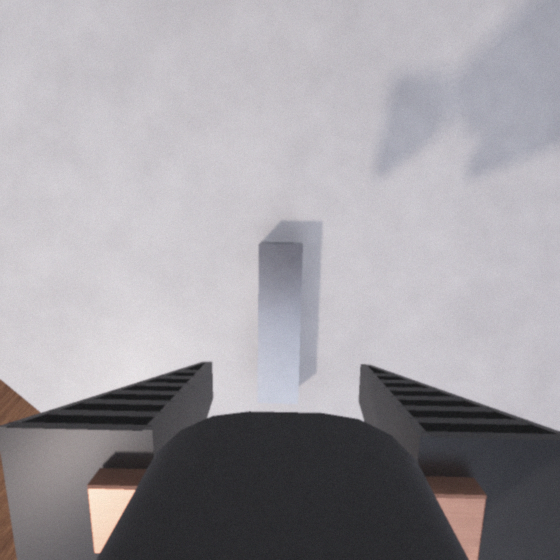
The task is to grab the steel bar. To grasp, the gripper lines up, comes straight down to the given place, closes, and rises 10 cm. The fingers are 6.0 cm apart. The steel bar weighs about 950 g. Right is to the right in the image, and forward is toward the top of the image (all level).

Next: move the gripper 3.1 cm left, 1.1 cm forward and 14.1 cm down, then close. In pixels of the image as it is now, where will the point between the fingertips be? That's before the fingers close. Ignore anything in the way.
[248, 286]

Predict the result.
A finger hits the steel bar on the way in.
